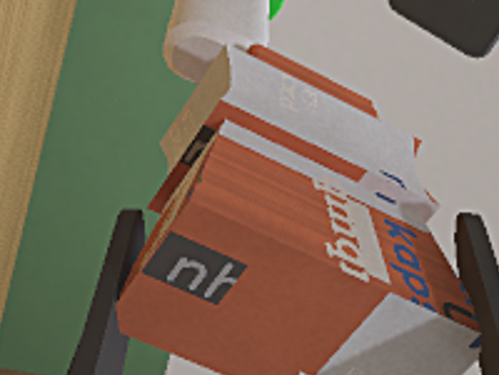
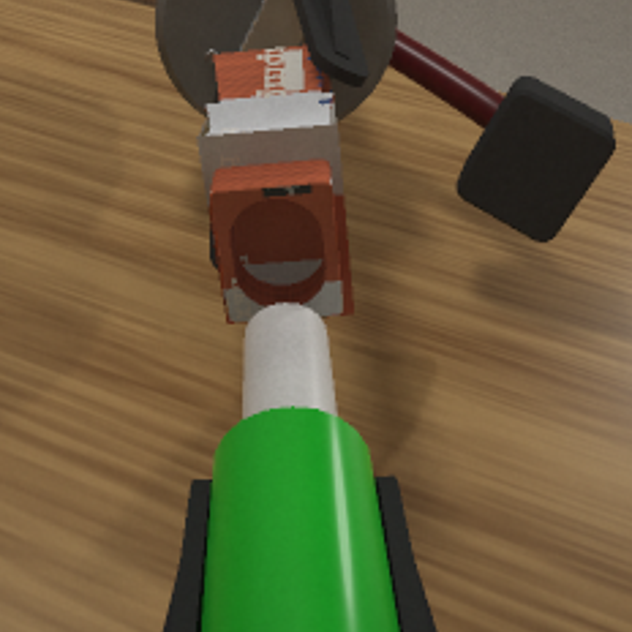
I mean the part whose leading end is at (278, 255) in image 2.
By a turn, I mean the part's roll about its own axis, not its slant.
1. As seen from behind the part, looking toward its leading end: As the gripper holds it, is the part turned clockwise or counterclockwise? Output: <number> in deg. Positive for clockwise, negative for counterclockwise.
+31.9
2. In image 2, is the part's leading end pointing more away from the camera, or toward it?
toward
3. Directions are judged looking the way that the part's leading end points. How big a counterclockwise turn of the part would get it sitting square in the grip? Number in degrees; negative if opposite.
+31.9
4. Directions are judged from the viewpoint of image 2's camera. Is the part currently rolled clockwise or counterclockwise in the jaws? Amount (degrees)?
31.9° counterclockwise
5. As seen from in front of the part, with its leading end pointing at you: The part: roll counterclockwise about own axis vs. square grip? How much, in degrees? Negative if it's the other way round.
+31.9
